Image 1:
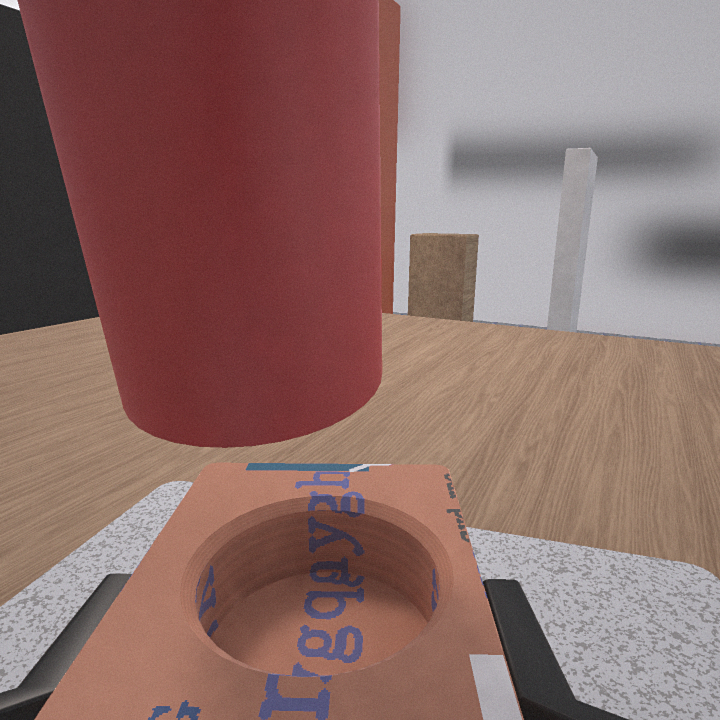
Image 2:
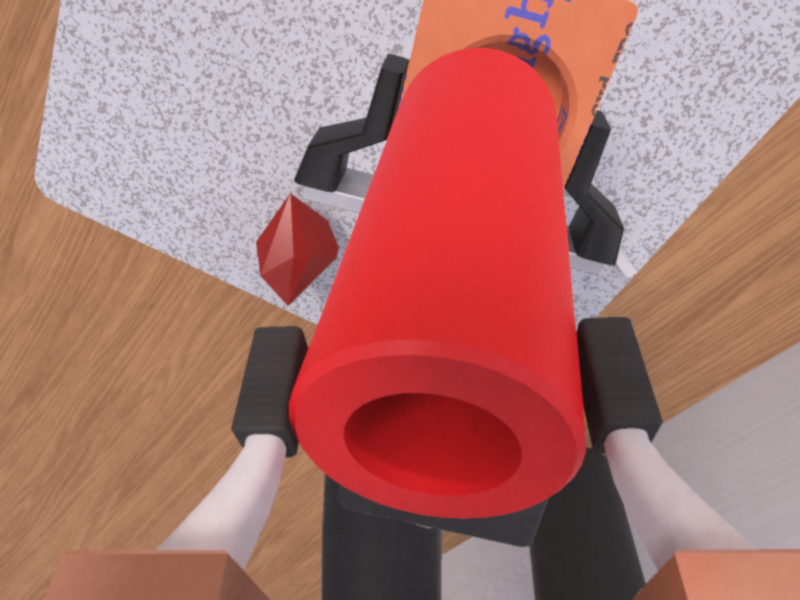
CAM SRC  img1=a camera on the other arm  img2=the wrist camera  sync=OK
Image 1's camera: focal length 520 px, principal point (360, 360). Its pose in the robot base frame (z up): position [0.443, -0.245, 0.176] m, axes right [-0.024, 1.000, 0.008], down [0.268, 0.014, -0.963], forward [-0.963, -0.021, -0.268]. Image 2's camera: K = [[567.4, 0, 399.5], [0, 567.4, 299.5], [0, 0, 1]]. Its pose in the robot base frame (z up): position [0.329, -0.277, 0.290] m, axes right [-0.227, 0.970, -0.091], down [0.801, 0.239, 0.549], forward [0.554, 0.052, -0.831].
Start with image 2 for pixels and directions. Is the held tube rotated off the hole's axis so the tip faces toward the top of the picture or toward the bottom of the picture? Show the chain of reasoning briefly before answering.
Tip at (475, 129)
50 mm back along its center line: (457, 257)
If it were straight, that would be at (478, 217)
The difference has a component of 43.2 px toward the bottom of the picture
At about 5.2 px/mm, that's 43.2 / 5.2 = 8.3 mm
Its rear end leans asin(8.3 / 50) = 10° that way, so its tip points toward the top of the picture
=> Up
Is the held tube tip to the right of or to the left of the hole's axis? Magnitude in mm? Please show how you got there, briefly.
Tip at (475, 129), hole at (501, 114)
Gap along the axis ≈ 31.2 mm
Pushed straight in, it lands at (474, 97)
Its miss has a component of 28.4 px to the left
Scale that way ≈ 3.49 px/mm
Offset = 28.4 / 3.49 = 8.1 mm
=> 8.1 mm left
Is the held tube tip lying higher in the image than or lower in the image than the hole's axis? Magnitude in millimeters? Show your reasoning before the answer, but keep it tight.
Tip at (475, 129), hole at (501, 114)
Gap along the axis ≈ 31.2 mm
Pushed straight in, it lands at (474, 97)
Its miss has a component of 17.2 px toward the top of the picture
Scale that way ≈ 3.56 px/mm
Offset = 17.2 / 3.56 = 4.8 mm
=> 4.8 mm higher
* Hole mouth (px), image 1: (319, 564)
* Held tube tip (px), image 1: (257, 374)
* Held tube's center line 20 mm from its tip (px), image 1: (240, 242)
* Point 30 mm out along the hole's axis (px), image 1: (314, 388)
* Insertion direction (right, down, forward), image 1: [0.00, 0.96, 0.27]
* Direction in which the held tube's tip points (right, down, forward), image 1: [0.03, 0.90, 0.43]
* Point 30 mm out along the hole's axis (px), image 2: (507, 148)
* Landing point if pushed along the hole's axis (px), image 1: (267, 552)
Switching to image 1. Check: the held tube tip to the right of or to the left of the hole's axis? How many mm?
8.4 mm left
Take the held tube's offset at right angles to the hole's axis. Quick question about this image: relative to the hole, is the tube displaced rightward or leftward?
It's displaced leftward.
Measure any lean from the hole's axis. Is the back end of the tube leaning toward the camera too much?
Yes
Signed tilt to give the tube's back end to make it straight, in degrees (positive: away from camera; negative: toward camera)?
+10°
